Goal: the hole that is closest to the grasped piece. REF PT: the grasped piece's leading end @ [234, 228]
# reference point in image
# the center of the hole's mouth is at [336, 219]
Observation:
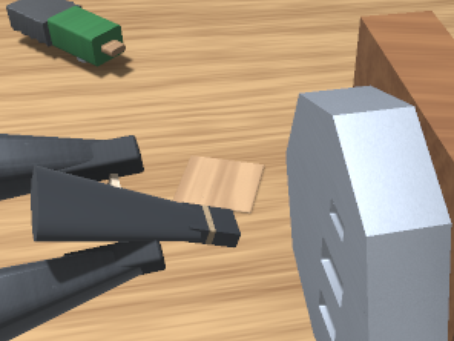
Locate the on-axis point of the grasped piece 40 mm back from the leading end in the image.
[67, 206]
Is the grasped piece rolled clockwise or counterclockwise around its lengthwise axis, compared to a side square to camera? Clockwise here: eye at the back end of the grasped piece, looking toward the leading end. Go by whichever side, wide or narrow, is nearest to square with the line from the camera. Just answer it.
Clockwise
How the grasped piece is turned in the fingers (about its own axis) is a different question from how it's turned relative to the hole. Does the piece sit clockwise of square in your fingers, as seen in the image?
No
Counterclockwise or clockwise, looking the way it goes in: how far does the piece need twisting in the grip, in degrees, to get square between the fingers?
clockwise, 29.0 degrees
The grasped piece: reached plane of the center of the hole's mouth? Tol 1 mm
No
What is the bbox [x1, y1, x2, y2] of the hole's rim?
[329, 196, 344, 242]
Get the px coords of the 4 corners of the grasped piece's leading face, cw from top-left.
[232, 210], [241, 234], [236, 247], [227, 222]
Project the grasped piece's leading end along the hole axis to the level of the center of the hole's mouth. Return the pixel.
[336, 213]
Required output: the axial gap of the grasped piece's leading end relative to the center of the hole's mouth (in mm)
27 mm
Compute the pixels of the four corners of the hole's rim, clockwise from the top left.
[331, 196], [344, 226], [342, 242], [329, 213]
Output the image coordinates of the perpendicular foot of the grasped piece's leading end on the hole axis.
[235, 234]
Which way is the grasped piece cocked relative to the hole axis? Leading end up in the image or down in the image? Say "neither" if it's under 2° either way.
Down
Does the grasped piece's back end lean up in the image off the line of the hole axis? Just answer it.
Yes
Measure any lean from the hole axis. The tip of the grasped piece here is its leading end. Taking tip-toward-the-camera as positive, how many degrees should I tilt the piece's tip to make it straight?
14.1 degrees
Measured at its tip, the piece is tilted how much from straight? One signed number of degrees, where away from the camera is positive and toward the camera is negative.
+14.1°
